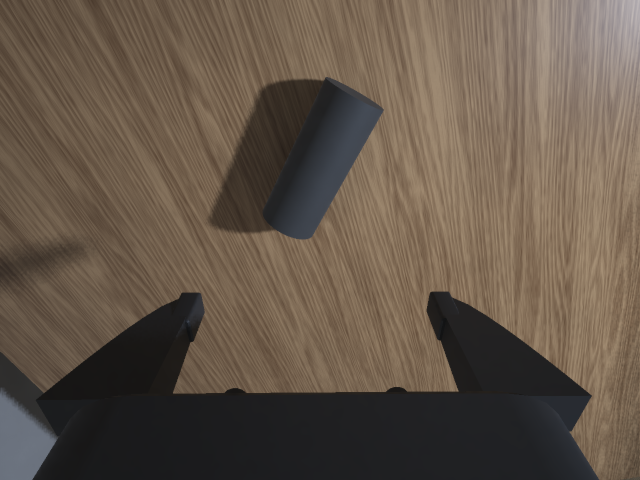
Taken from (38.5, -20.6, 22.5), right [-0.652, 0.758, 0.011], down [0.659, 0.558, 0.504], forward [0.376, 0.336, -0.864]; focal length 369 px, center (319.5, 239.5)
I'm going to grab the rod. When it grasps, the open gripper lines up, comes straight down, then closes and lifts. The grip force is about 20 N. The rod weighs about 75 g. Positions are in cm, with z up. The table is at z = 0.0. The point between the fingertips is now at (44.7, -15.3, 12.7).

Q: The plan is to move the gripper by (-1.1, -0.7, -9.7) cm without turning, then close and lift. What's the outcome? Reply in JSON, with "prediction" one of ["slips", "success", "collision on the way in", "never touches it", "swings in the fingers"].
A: {"prediction": "slips"}

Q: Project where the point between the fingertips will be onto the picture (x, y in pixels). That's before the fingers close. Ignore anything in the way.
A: (319, 169)

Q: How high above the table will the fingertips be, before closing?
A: 2.9 cm

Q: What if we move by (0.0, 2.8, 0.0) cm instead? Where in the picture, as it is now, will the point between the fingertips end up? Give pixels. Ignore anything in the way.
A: (373, 339)

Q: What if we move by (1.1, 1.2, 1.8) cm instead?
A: (322, 376)

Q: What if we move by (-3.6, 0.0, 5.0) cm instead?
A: (441, 360)
